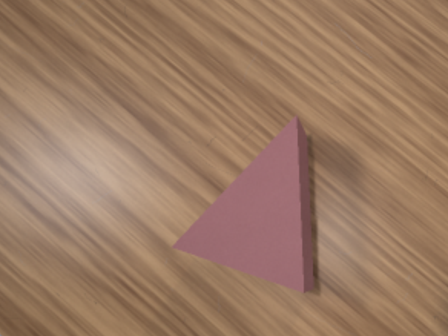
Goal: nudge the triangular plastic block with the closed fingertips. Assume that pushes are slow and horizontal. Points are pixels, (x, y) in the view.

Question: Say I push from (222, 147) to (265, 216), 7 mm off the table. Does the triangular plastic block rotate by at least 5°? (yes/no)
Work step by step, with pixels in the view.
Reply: In the view, it goes mostly down.
The center of mass is at (266, 219). Projected to the push's height, it's at (271, 222).
The push's line passes through the center of mass.
Pushing down, through the center of mass, slides it with almost no turn.
Answer: no
